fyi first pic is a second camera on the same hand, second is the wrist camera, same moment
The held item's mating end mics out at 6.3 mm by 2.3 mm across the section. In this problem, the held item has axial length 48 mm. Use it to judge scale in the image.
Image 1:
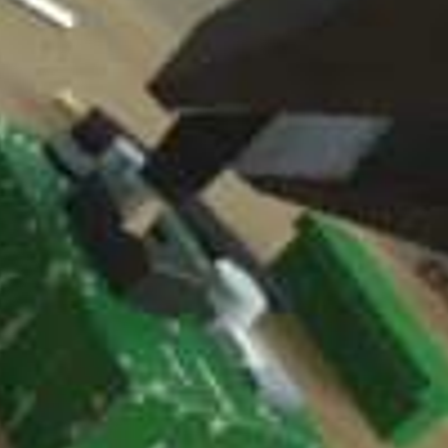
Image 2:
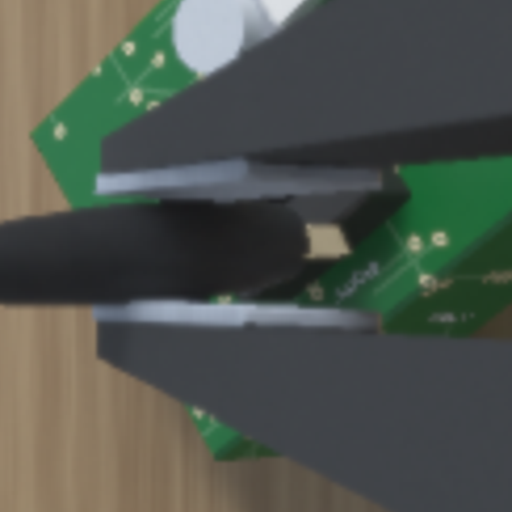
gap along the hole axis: 0.3 mm
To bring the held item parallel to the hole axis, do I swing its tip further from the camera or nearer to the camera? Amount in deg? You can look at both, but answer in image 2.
further, 1°
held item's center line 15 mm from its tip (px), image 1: (217, 125)
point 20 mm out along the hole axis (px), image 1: (274, 104)
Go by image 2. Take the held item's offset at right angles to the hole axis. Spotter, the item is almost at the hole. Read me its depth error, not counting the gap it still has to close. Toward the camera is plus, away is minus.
+5.0 mm
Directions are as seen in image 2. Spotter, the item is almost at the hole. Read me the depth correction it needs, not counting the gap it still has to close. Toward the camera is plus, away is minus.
-5.0 mm
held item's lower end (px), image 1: (131, 223)
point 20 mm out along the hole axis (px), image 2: (109, 193)
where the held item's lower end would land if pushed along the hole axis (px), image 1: (129, 225)
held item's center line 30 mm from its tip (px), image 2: (64, 259)
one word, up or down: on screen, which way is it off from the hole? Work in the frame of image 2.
down
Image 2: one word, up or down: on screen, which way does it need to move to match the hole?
up
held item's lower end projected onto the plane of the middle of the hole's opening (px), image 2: (320, 239)
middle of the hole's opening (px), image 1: (152, 225)
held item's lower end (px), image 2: (318, 239)
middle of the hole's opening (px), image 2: (267, 197)
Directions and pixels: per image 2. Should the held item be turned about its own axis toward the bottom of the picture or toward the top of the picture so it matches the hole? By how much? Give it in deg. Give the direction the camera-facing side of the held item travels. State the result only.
up, 36°
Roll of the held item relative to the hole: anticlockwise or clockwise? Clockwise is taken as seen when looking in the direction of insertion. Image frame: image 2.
clockwise
